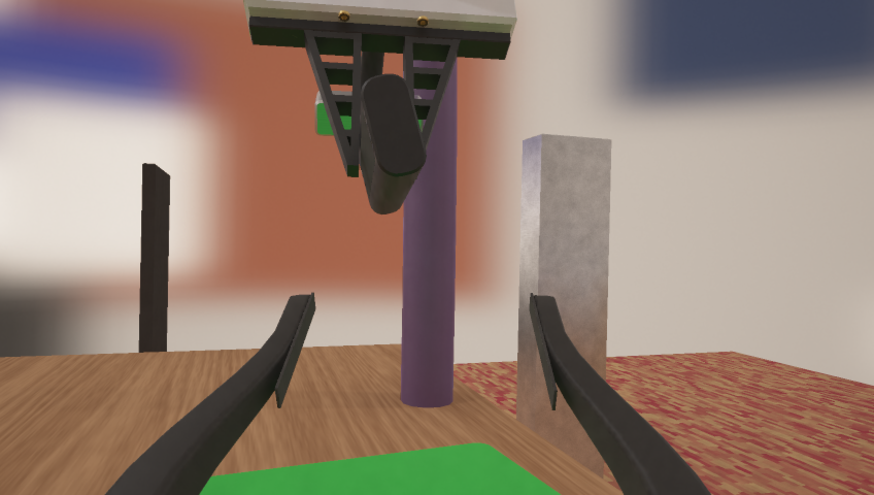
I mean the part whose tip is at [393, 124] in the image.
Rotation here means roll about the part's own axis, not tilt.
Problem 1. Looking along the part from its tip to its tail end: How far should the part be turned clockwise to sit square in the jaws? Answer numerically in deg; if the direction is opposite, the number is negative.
15

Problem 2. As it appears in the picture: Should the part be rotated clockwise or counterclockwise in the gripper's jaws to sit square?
Clockwise

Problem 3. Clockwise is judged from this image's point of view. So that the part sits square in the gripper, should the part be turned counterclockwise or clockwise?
Clockwise

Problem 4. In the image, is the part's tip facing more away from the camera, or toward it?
Toward
